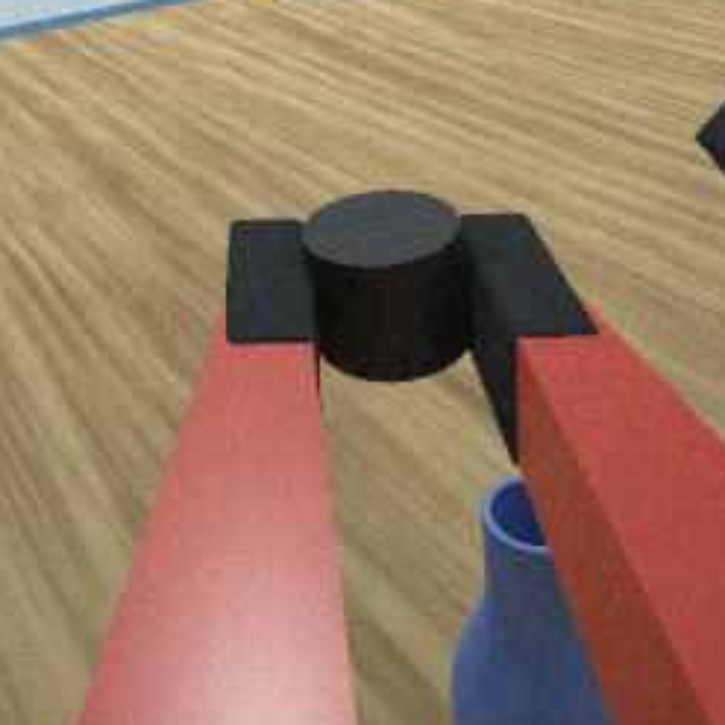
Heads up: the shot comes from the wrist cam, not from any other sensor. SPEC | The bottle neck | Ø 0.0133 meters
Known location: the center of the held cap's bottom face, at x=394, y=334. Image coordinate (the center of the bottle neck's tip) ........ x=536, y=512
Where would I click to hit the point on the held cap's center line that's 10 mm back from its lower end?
x=383, y=251
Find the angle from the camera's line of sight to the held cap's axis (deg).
59
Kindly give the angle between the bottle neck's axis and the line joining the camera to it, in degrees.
53
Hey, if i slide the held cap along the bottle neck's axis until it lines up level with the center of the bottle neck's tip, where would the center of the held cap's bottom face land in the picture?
x=411, y=556
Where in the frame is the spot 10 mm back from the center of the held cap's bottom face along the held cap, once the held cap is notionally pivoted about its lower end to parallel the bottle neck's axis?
x=388, y=250
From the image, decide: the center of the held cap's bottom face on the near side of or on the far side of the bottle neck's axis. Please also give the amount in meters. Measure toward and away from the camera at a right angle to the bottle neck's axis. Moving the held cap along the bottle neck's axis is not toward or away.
0.0079 m to the near side
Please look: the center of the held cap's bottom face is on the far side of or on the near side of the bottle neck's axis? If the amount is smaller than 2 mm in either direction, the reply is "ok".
Near side
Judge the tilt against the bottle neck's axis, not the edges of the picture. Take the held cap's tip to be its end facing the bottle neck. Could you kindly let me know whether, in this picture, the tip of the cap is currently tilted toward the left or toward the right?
The tip is tilted toward the right.
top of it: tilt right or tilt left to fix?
right
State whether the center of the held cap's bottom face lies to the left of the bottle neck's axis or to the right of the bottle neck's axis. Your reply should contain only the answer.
Left
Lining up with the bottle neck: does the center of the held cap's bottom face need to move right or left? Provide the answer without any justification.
Right
